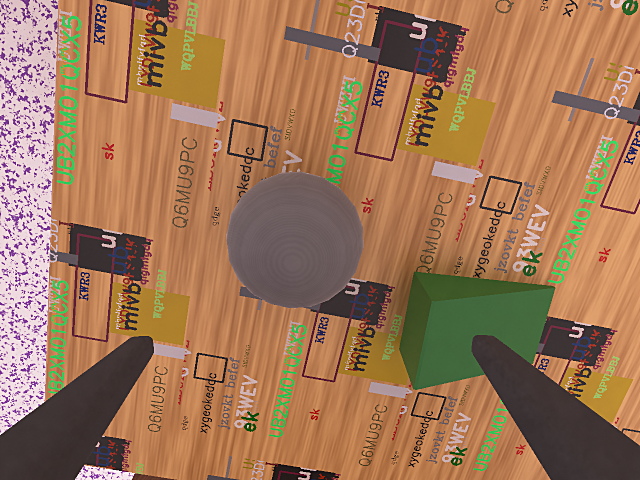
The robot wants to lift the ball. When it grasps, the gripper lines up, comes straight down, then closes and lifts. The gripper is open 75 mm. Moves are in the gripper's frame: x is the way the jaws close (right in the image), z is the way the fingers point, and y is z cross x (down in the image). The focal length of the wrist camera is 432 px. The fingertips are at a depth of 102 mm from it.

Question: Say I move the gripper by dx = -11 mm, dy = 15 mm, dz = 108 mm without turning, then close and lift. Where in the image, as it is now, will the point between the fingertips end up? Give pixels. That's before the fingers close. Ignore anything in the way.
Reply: [290, 255]

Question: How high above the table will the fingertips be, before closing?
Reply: 64 mm

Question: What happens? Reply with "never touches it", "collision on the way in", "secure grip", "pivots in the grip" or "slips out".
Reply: slips out

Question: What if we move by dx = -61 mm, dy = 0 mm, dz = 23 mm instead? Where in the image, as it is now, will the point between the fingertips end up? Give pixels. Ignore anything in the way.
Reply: [99, 303]

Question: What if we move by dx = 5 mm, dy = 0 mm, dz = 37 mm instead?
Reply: [329, 283]
